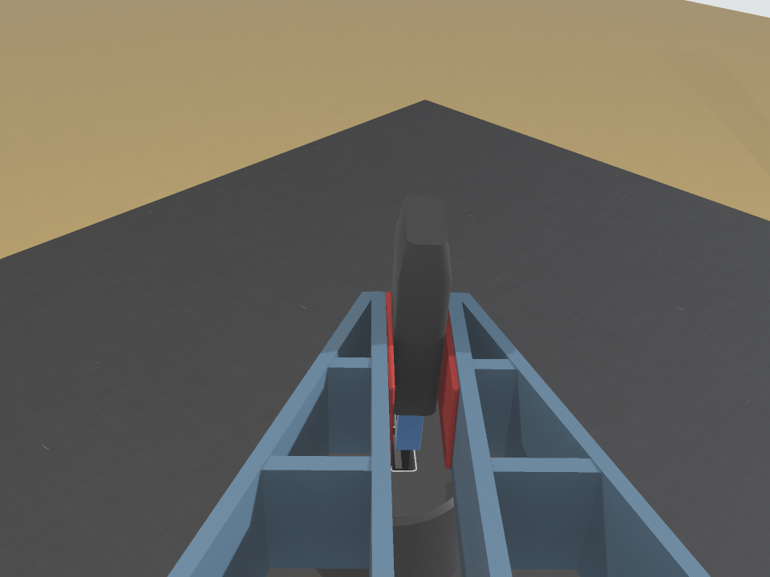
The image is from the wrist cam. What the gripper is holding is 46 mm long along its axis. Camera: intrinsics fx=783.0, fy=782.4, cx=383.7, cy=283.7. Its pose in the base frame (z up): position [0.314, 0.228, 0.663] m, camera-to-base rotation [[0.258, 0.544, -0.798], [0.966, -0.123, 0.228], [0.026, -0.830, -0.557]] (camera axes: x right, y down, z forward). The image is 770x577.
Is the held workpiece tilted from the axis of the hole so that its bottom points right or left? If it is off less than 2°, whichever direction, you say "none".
none

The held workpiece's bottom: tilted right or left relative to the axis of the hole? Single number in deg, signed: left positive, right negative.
1

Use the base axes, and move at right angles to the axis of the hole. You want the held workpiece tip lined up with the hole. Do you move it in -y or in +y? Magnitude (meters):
0.0025 m +y

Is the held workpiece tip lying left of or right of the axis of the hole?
Right

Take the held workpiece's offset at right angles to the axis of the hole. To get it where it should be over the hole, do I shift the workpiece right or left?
left

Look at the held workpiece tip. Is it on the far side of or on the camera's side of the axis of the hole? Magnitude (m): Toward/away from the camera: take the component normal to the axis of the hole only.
0.0100 m to the camera's side

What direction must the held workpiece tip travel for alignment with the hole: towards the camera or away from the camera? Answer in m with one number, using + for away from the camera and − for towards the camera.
0.0100

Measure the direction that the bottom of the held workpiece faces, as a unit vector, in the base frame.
[-0.07, 0.00, -1.00]

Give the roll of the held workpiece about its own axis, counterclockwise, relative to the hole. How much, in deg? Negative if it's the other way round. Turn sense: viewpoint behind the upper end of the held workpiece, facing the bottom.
-2

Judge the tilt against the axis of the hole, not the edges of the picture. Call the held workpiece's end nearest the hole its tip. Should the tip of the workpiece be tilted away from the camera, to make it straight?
No

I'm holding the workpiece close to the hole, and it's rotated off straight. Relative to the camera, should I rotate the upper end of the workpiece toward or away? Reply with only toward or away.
away

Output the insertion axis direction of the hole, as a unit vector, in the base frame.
[0.00, 0.00, -1.00]

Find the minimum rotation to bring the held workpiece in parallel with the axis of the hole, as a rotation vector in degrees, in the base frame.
[0, -4, 0]

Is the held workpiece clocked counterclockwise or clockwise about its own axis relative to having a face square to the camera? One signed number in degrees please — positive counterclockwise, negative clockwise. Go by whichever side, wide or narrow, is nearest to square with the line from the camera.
6

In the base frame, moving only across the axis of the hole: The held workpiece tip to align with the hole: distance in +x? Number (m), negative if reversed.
-0.0097

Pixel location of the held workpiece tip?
[406, 425]

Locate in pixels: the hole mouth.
[401, 448]

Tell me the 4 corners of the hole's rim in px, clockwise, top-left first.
[388, 427], [410, 427], [415, 470], [392, 470]

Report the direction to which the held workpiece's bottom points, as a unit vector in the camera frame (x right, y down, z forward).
[-0.04, 0.79, 0.61]

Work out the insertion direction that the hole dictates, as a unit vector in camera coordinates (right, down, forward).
[-0.03, 0.83, 0.56]

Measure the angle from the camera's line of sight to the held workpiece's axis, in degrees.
42

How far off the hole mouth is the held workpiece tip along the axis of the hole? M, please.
0.0162 m

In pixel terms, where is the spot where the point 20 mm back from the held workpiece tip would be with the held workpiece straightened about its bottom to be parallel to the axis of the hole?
[411, 342]
